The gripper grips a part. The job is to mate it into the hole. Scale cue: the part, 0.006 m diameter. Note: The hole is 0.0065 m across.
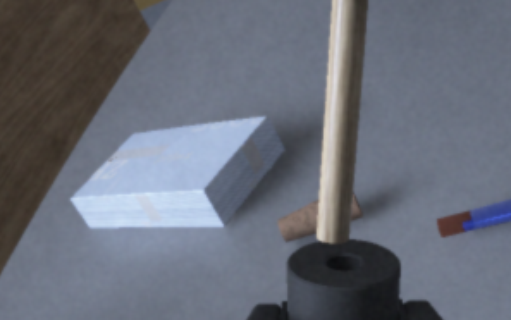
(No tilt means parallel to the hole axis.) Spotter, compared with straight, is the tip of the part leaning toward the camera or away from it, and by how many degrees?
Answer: Toward the camera, 4°
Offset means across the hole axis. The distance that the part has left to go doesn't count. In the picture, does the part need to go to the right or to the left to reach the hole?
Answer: It needs to go to the right.
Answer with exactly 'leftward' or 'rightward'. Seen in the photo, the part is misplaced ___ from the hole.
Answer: leftward
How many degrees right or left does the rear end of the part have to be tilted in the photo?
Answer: 4° left.
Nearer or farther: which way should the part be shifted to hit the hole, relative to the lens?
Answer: Nearer
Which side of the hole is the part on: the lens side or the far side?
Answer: the far side
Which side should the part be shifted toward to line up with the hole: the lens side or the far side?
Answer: the lens side
